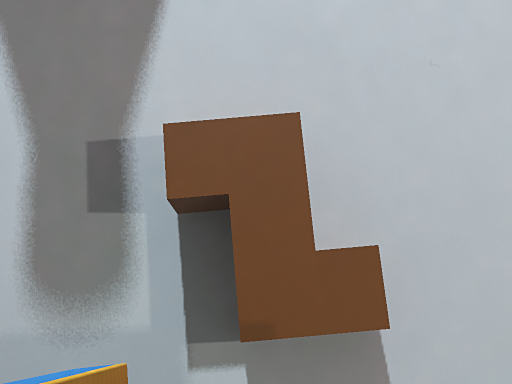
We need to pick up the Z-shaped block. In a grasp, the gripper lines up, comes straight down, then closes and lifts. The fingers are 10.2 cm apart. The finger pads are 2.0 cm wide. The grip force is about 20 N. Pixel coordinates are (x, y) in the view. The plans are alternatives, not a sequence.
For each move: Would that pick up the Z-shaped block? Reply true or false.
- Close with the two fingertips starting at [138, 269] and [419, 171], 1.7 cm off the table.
true
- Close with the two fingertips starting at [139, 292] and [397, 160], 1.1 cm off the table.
true
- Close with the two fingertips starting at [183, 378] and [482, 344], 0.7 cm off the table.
false
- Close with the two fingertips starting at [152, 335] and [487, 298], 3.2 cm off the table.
false
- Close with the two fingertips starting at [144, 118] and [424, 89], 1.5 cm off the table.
false
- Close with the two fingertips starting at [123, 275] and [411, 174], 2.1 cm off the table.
true
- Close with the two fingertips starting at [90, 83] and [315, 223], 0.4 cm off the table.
false
